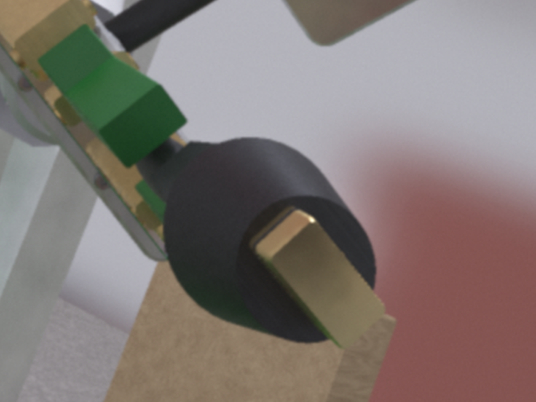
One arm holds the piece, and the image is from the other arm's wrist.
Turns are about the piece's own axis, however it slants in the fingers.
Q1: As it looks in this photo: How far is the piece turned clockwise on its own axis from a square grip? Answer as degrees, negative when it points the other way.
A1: -2.6
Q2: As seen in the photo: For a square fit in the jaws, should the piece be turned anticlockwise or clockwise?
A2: Clockwise
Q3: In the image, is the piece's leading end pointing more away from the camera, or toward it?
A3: Toward
